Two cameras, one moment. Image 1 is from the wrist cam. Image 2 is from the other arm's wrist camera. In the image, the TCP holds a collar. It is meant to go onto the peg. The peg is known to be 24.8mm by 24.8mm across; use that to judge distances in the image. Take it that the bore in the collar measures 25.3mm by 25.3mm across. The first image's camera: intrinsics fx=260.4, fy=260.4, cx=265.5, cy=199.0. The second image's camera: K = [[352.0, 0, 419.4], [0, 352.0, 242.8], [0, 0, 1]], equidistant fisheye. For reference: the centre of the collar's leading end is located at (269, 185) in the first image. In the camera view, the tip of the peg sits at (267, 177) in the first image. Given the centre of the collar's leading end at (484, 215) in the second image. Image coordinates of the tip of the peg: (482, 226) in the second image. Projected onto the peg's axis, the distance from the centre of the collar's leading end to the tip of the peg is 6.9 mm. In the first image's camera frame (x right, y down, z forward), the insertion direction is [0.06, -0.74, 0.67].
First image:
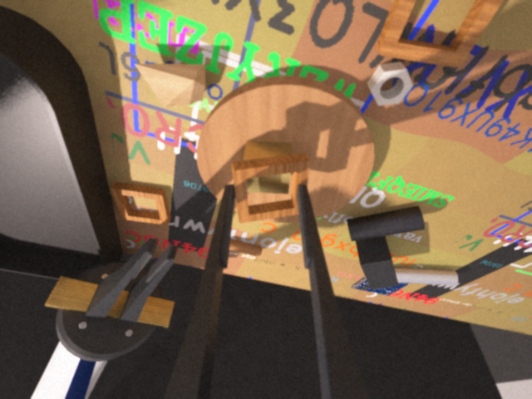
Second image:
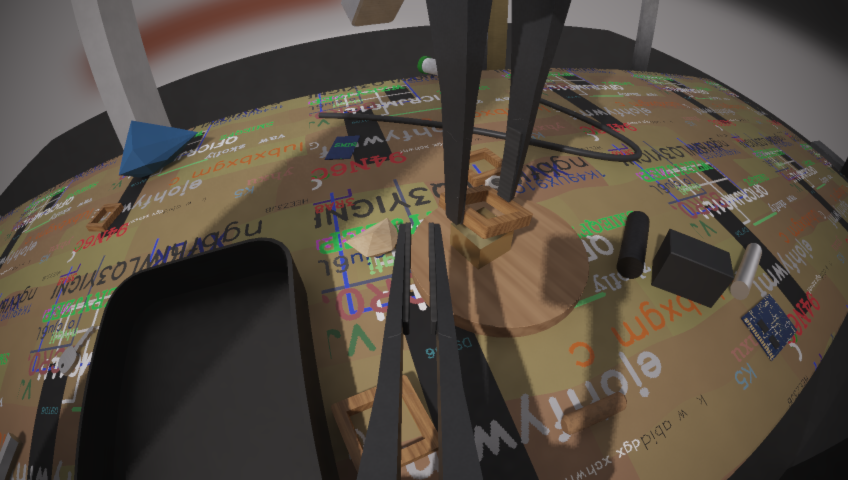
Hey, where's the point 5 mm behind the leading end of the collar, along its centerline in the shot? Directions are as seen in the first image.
(271, 191)
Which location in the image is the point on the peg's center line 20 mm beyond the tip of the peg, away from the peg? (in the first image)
(265, 205)
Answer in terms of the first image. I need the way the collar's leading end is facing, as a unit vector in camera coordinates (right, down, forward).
[-0.20, -0.69, 0.70]
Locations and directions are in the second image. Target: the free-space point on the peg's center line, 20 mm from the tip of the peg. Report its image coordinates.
(485, 197)
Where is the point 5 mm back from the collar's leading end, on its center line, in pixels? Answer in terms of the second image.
(486, 206)
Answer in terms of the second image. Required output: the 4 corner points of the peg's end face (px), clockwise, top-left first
(450, 223), (483, 206), (514, 229), (480, 249)
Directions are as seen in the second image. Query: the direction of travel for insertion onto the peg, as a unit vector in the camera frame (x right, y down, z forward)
[0.04, 0.71, 0.70]
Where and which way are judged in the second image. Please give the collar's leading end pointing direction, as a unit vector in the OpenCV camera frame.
[-0.14, 0.83, 0.54]
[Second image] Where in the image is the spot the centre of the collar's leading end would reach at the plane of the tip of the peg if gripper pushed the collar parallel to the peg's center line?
(483, 224)
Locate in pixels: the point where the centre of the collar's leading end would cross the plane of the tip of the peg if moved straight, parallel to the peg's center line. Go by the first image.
(270, 176)
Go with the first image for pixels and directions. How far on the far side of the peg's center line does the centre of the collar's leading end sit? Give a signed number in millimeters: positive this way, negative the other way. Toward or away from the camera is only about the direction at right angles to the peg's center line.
-0.8
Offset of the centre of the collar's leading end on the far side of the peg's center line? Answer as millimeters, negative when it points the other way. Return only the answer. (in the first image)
-0.8
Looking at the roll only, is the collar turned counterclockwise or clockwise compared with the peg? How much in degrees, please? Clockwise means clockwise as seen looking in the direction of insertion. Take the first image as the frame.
0.0°
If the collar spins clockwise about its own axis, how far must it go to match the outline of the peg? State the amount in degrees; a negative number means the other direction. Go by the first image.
0.0
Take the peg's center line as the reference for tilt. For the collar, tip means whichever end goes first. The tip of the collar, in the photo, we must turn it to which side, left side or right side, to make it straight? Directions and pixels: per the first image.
right
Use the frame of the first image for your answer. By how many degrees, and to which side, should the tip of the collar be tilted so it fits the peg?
14.7° to the right
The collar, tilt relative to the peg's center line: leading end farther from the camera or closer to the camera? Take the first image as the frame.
Farther
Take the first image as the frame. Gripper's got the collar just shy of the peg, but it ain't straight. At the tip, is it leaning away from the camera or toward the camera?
Away
